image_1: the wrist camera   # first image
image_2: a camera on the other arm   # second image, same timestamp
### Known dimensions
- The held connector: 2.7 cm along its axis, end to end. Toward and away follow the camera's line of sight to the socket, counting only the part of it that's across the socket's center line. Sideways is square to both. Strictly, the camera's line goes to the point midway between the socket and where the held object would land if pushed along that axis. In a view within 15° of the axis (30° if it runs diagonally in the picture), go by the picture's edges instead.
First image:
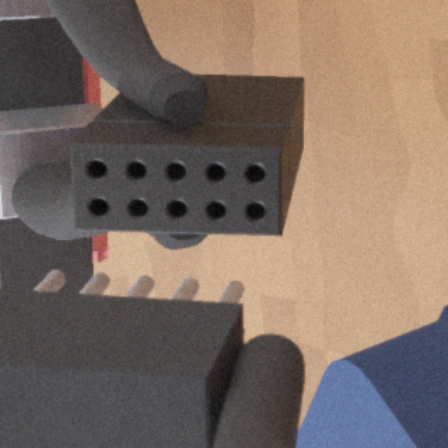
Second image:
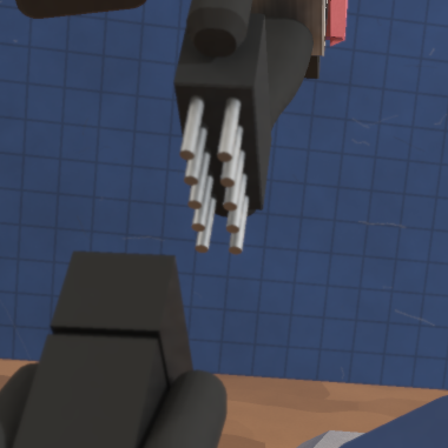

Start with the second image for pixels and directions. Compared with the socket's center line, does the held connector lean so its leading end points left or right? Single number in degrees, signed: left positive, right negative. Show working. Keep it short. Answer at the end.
Leading end at x=212, y=205
20 mm back along its center line: x=228, y=108
If it were straight, that would be at x=228, y=116
The difference has a component of 2.0 px left
At about 6.5 px/mm, that's 2.0 / 6.5 = 0.3 mm
Its rear end leans asin(0.3 / 20) = 1° that way, so its leading end points right
Answer: -1
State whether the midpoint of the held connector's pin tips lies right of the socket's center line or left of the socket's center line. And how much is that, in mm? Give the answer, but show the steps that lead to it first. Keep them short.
Leading end at x=212, y=205, socket at x=140, y=323
Gap along the axis ≈ 22.0 mm
Pushed straight in, it lands at x=190, y=326
Its miss has a component of 49.6 px right
Scale that way ≈ 7.97 px/mm
Offset = 49.6 / 7.97 = 6.2 mm
Answer: Right, 6.2 mm
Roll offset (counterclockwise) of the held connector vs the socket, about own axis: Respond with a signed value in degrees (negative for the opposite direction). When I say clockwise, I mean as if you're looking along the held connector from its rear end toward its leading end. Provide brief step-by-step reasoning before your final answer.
Across its leading end, its midline runs from x=188, y=204 to x=236, y=206
Matched to the socket, that would run from x=188, y=204 to x=236, y=206
So it's rolled about 0°
Answer: 0
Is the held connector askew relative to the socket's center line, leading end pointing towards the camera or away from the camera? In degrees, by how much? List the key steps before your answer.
Leading end at x=212, y=205
20 mm back along its center line: x=228, y=108
If it were straight, that would be at x=228, y=116
The difference has a component of 7.9 px towards the camera
At about 4.96 px/mm, that's 7.9 / 4.96 = 1.6 mm
Its rear end leans asin(1.6 / 20) = 5° that way, so its leading end points away from the camera
Answer: Away, 5°
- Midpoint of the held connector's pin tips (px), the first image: x=146, y=304
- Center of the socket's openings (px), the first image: x=176, y=191
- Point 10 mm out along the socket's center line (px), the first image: x=162, y=216
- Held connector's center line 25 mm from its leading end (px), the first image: x=71, y=411
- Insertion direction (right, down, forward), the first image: [0.00, -0.31, 0.95]
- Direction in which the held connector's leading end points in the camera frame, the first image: [0.09, -0.31, 0.95]
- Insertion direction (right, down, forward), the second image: [-0.03, 0.75, -0.66]
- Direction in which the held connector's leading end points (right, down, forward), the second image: [-0.04, 0.80, -0.60]
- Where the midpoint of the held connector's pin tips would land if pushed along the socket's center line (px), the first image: x=179, y=237
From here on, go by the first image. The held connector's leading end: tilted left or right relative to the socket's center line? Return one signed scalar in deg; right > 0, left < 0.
4
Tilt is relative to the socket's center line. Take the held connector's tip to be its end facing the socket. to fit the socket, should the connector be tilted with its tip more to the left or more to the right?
left
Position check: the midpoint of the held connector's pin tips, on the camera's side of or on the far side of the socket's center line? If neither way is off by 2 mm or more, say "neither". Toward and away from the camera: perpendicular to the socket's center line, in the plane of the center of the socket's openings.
Far side
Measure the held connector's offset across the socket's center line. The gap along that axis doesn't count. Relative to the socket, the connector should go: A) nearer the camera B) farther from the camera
A
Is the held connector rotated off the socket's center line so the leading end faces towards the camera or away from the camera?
Towards
